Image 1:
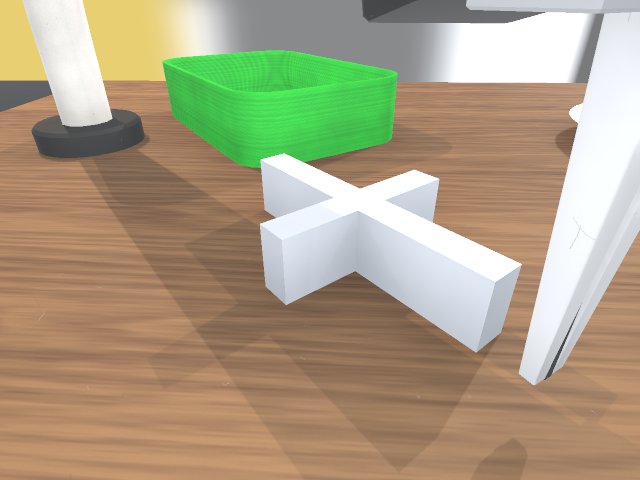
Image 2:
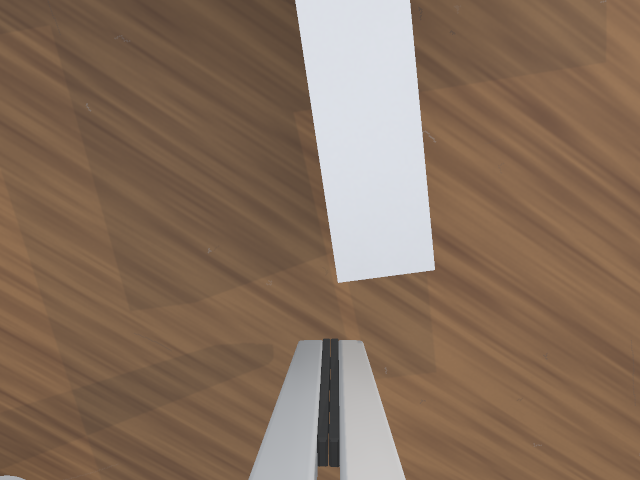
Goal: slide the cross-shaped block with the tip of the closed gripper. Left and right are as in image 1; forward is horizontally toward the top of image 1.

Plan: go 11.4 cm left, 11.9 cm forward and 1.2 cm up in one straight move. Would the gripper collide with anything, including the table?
Yes.
